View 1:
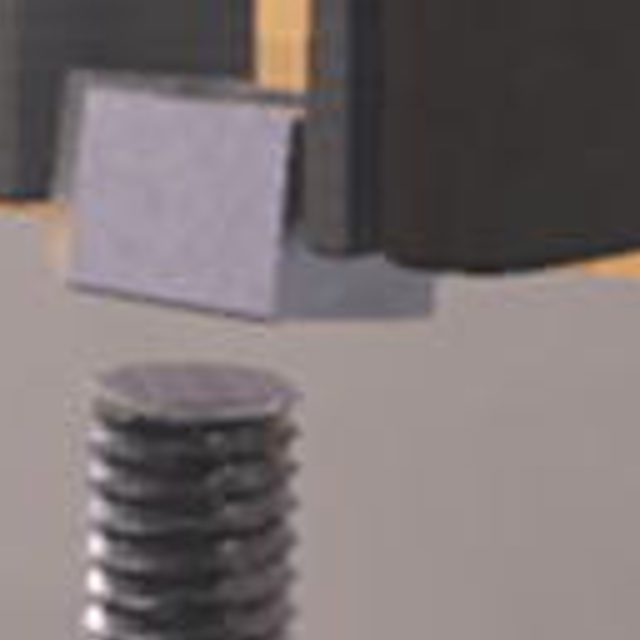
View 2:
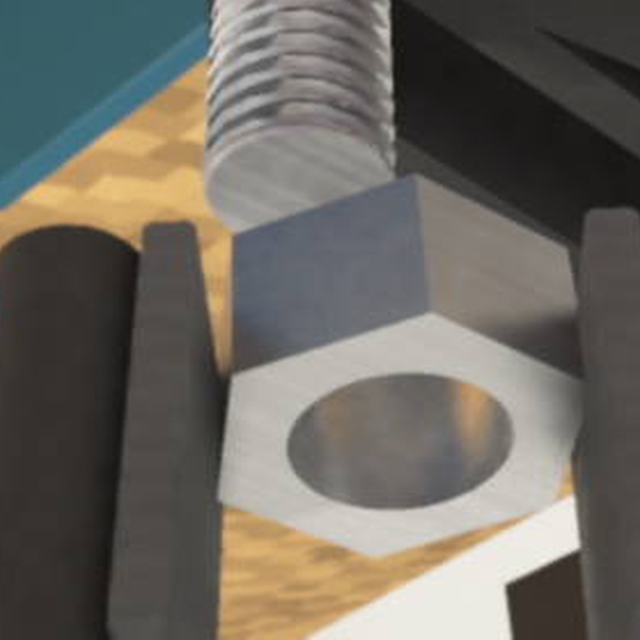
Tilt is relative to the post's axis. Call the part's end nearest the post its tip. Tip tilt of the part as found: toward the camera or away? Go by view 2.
As found, the tip is tilted 4.3° away from the camera.

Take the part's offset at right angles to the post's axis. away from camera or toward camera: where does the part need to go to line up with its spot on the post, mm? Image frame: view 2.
toward camera, 2.1 mm

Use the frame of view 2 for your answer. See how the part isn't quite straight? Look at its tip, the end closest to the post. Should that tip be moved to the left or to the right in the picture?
Right

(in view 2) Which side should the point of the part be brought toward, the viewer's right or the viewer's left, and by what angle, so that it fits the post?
The viewer's right, 2.7°

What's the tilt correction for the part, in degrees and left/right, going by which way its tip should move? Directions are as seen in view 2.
2.7° right

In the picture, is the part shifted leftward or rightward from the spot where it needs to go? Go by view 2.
It's shifted rightward.

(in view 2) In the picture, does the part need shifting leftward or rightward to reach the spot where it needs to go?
It needs shifting leftward.
